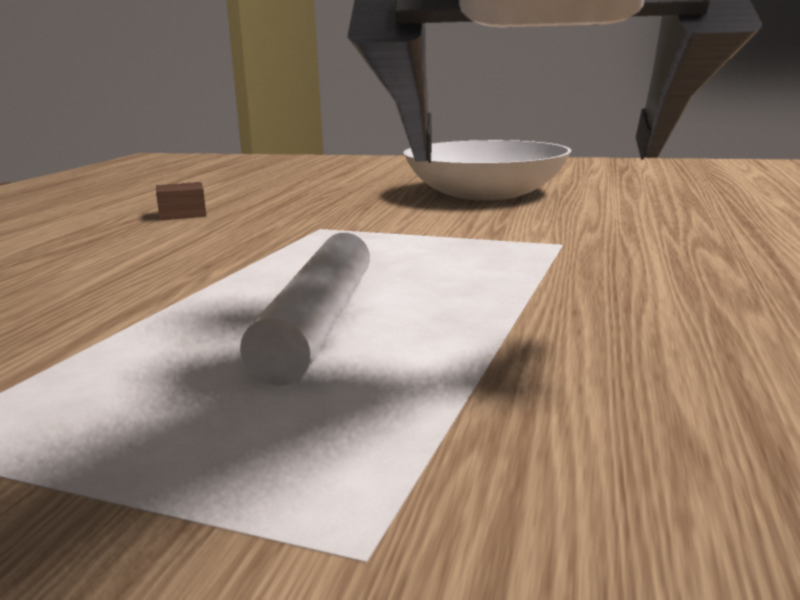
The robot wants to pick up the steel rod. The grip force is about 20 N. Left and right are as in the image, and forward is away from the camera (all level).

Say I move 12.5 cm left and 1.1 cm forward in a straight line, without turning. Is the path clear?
Yes
